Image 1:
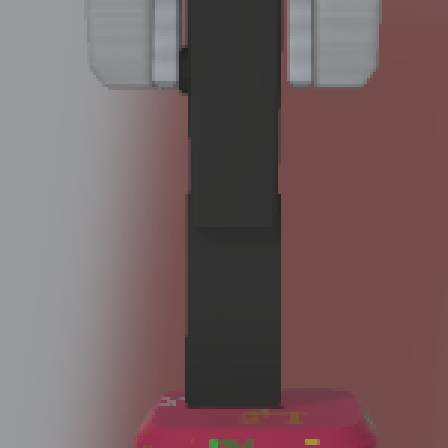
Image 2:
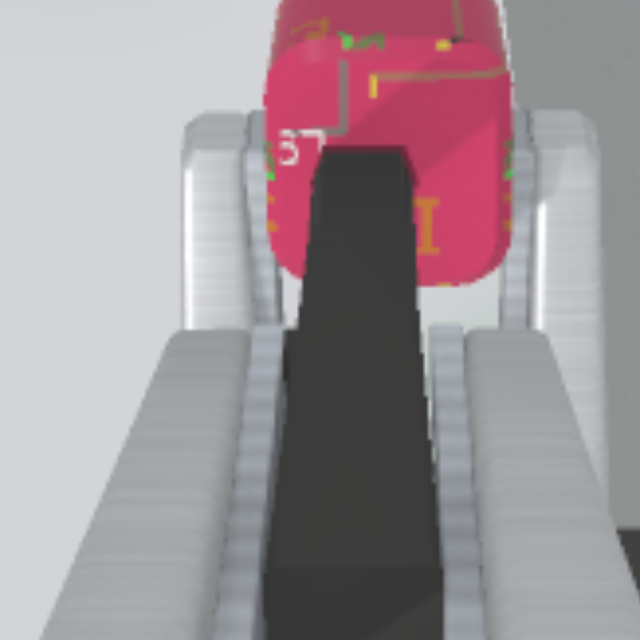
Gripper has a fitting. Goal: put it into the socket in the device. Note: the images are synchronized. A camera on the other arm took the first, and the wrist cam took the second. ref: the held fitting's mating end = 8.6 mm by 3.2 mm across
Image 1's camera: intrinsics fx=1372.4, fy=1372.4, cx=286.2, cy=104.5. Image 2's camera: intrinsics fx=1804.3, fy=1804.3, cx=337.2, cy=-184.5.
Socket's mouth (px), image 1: (235, 405)
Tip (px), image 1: (233, 404)
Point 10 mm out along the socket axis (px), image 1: (235, 296)
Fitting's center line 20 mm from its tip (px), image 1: (234, 185)
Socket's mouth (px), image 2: (364, 166)
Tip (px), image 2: (362, 167)
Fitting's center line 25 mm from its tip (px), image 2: (359, 318)
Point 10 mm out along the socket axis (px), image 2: (363, 220)
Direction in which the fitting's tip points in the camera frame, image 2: [0.02, -0.24, 0.97]
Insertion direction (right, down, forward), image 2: [0.02, -0.24, 0.97]
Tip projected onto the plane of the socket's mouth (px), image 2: (362, 166)
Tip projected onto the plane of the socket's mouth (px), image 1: (233, 405)
